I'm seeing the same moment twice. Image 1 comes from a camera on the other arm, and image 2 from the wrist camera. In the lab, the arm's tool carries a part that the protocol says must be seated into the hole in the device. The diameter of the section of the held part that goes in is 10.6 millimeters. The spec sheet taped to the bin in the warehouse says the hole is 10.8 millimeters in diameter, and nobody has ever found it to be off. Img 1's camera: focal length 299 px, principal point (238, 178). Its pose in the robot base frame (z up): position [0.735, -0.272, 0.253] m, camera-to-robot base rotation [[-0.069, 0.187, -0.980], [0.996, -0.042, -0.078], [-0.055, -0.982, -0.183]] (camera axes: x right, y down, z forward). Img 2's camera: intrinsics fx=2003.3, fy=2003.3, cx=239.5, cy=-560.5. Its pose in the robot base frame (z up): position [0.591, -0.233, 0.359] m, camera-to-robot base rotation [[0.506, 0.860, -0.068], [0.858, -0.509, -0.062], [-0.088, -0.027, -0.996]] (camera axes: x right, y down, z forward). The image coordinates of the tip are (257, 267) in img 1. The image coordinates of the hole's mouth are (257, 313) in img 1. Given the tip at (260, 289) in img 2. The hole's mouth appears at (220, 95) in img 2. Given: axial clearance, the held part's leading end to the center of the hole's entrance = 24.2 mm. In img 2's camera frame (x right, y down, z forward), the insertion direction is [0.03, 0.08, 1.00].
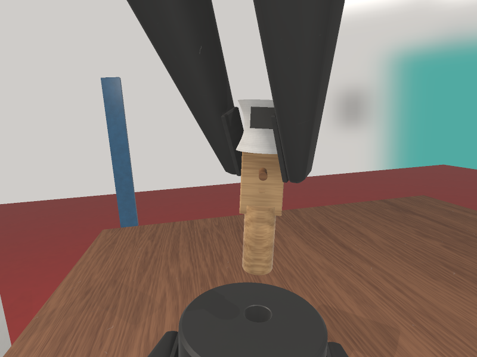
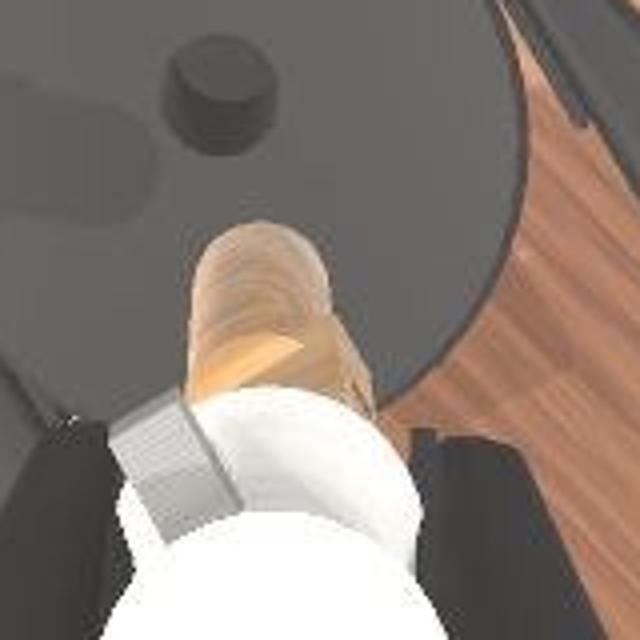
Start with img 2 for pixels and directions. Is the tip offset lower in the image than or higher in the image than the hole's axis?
lower
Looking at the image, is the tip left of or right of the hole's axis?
right
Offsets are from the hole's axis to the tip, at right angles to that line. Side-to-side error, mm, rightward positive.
4.1 mm
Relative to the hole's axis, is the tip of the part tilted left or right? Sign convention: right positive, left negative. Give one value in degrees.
-2
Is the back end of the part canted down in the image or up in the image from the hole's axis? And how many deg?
down, 1°
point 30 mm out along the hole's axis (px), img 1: (260, 241)
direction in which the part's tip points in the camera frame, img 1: [-0.04, 0.98, 0.20]
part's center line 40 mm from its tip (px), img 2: (268, 537)
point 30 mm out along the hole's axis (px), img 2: (204, 192)
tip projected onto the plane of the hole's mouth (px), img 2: (266, 198)
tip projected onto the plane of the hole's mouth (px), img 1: (254, 329)
